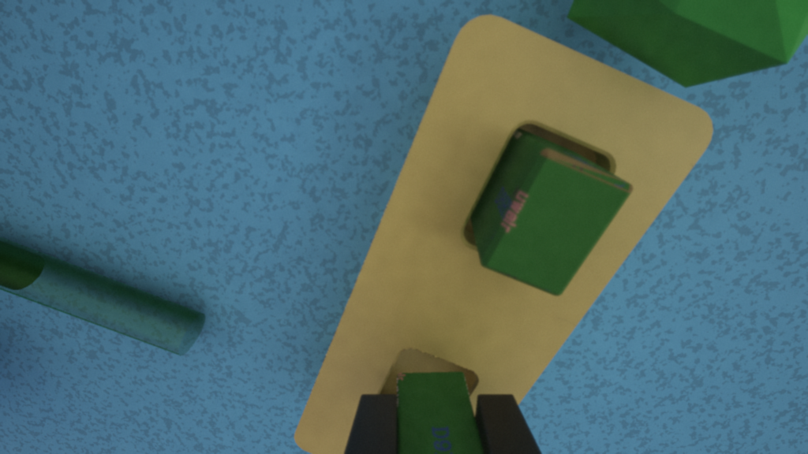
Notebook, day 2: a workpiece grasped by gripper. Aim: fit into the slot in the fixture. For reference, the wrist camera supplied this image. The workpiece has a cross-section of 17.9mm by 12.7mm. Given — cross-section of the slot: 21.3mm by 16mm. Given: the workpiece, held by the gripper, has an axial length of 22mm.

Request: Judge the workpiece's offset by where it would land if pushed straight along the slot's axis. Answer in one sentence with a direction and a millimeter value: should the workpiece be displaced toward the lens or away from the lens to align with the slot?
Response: It should be displaced 0.7 mm away from the lens.
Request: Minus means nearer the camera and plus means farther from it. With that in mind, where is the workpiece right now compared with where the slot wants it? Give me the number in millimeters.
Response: -0.7 mm
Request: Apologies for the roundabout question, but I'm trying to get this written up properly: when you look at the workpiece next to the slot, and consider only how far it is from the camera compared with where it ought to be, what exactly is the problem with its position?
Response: It's too close to the camera
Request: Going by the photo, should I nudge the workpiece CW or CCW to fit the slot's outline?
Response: Nudge it 22° CW.
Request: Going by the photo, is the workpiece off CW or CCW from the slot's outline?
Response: It's off 22° CCW.
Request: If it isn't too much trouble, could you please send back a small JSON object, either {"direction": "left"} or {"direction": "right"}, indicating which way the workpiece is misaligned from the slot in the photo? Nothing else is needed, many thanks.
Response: {"direction": "right"}
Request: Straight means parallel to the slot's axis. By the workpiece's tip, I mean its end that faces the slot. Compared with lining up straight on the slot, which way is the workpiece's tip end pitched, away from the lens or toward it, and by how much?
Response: Away from the lens, 2°
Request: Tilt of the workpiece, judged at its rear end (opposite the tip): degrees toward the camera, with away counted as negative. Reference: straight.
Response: 2°
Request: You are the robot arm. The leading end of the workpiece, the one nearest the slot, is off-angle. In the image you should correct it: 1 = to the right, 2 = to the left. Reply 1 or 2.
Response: 1
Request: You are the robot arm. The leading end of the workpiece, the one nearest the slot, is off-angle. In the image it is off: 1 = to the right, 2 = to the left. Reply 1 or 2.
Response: 2
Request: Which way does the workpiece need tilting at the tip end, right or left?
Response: Right
